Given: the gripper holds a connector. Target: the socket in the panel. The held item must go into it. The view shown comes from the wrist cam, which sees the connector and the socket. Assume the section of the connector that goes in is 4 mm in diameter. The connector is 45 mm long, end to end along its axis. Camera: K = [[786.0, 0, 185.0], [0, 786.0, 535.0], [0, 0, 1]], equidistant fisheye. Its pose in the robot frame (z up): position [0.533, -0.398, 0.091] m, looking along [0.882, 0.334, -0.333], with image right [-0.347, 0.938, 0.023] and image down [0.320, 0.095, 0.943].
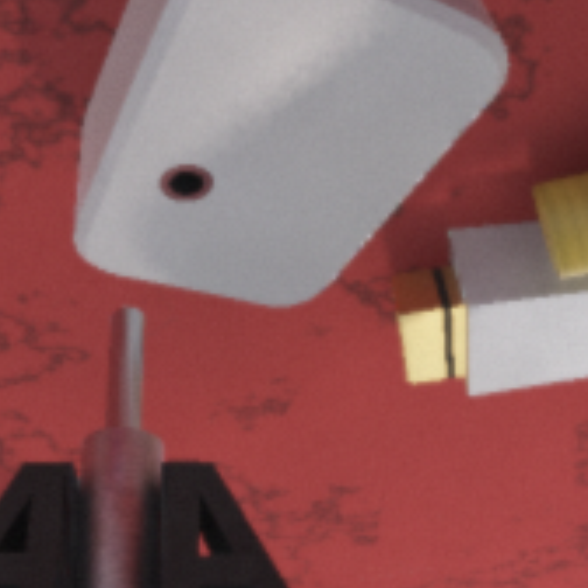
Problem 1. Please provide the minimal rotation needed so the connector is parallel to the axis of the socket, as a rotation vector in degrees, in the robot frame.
[-2, 1, 0]
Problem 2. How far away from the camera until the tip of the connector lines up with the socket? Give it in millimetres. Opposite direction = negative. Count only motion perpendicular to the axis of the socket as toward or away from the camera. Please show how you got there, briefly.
Leading end at [128, 313], socket at [186, 183]
Gap along the axis ≈ 11.8 mm
Pushed straight in, it lands at [129, 239]
Its miss has a component of 56.1 px further from the camera
Scale that way ≈ 5.44 px/mm
Offset = 56.1 / 5.44 = 10.3 mm
=> -10.3
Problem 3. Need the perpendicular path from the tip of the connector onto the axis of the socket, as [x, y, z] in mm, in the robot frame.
[-12.0, 3.3, 0.0]
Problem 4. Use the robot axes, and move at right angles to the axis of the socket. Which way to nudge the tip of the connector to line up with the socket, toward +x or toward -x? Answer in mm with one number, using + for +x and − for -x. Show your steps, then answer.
Move to the right ≈ 7.0 mm, along [-0.32, 0.95, 0.00]
Move further from the camera ≈ -10.3 mm, along [0.95, 0.32, 0.00]
x: 7.0 × -0.32 + -10.3 × 0.95 = -12.0 mm
=> -12.0
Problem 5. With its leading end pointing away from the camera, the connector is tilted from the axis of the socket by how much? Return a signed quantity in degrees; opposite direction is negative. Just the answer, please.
1
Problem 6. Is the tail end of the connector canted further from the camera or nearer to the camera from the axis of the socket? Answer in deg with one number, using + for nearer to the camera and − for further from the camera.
1
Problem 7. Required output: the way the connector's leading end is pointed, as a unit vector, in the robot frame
[0.02, 0.03, -1.00]
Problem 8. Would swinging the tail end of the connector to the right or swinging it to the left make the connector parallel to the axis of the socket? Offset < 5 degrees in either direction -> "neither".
neither
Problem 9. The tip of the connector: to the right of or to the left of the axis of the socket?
Left
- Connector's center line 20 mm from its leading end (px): [121, 462]
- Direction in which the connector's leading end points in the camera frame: [0.00, -0.93, 0.36]
